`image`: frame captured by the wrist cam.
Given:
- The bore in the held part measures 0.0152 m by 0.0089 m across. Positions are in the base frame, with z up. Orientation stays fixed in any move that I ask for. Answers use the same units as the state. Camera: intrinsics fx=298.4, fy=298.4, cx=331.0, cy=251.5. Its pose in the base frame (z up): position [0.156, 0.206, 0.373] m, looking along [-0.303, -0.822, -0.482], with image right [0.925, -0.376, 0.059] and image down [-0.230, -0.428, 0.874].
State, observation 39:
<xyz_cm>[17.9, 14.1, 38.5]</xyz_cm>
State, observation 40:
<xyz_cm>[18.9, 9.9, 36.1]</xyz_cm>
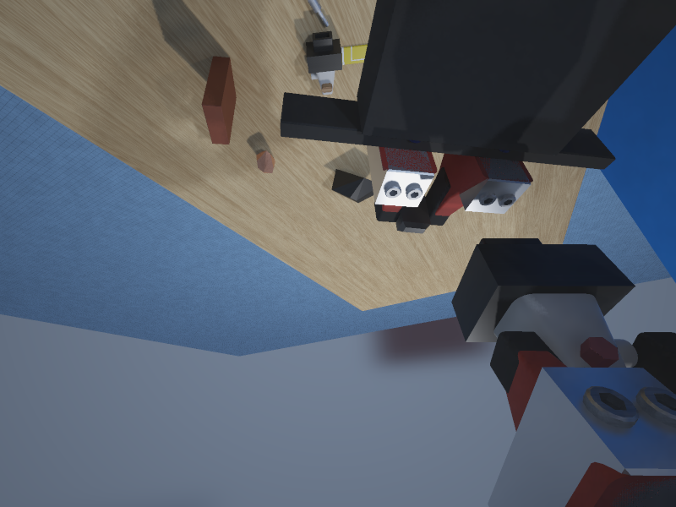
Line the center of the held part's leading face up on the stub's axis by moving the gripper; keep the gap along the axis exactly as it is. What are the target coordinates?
[15.8, 9.2, 36.0]
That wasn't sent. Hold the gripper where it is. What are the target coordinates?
[18.9, 9.9, 36.1]
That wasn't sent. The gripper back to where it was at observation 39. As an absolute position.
[17.9, 14.1, 38.5]
